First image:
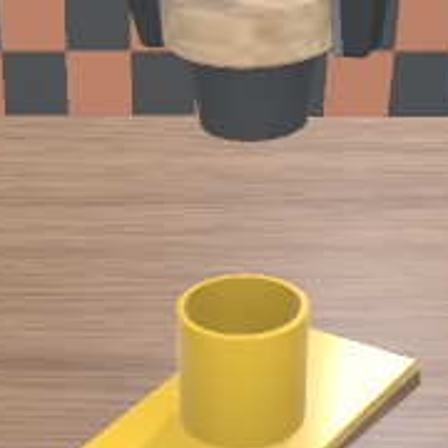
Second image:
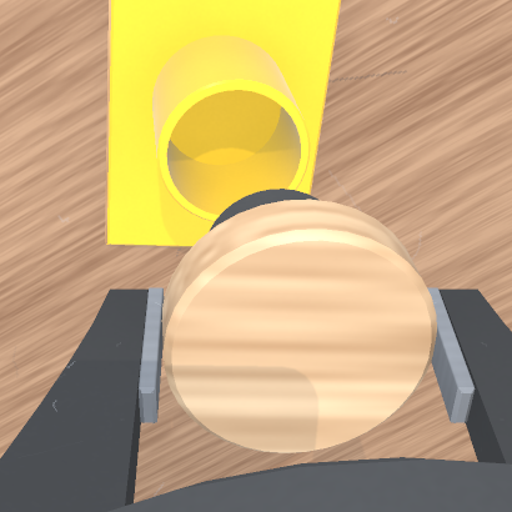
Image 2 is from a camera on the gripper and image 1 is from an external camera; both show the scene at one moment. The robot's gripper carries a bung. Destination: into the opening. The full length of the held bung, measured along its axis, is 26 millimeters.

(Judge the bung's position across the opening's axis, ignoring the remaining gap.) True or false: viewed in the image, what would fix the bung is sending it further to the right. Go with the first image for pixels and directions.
False
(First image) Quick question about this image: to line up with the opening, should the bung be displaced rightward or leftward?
It should be displaced leftward.
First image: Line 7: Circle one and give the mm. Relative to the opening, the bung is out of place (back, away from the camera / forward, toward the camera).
Back, away from the camera, 1 mm
